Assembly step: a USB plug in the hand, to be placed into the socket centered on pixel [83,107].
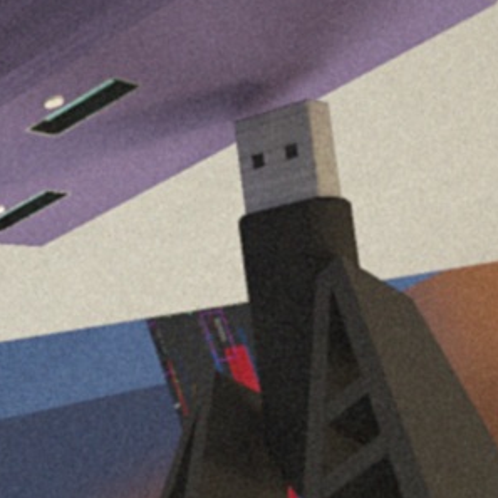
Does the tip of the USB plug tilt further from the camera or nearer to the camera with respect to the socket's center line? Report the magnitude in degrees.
7° nearer
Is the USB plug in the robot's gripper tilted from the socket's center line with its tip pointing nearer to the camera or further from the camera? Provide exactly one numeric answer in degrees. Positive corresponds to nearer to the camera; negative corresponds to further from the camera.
7
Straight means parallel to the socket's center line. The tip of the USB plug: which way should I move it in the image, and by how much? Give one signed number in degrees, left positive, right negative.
12°
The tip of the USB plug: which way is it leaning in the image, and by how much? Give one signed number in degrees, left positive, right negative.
-12°
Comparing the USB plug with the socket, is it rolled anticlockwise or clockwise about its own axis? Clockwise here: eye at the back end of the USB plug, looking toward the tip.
Anticlockwise
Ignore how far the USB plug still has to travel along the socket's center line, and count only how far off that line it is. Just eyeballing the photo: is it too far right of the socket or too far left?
It's too far right.
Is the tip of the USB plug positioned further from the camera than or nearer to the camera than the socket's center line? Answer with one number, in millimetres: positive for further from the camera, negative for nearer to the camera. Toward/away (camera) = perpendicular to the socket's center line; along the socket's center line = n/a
15.1
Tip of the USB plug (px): (280, 111)
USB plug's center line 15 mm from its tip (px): (296, 232)
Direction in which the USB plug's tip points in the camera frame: [-0.13, -0.99, 0.06]
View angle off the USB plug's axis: 77°
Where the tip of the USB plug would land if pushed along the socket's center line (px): (272, 91)
